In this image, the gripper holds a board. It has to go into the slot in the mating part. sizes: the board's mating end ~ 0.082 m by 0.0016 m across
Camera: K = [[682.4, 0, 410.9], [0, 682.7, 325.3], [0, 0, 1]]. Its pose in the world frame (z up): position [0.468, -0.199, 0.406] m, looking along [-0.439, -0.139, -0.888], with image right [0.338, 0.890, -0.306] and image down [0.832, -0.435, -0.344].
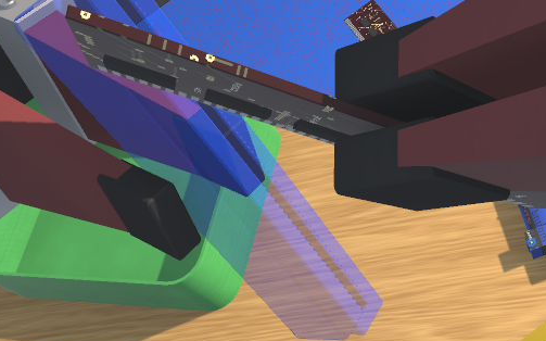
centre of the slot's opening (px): (263, 177)
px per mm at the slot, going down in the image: 4.9
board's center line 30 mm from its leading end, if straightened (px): (478, 110)
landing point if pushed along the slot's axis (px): (242, 163)
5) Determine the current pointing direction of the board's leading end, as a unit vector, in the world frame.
[-0.66, -0.36, -0.66]
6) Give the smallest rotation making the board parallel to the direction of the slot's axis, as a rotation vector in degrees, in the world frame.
[-24, 9, 19]
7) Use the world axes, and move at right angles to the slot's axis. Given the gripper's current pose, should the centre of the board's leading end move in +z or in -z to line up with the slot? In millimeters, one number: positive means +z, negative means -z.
-5.4
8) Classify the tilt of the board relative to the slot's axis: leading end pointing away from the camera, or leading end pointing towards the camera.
away
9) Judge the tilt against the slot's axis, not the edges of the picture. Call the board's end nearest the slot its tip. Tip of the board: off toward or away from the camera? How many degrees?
Away, 32°
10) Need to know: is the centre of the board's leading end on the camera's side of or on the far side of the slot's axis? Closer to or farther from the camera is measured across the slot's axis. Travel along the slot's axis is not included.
camera's side
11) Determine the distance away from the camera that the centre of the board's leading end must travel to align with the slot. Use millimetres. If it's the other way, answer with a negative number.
4.4
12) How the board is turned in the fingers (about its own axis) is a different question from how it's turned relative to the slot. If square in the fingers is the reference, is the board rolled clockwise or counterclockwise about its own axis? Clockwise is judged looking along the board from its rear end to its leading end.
clockwise
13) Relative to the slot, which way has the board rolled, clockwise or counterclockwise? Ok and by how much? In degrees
counterclockwise, 31 deg
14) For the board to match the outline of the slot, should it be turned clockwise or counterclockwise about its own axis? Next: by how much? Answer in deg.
clockwise, 31 deg
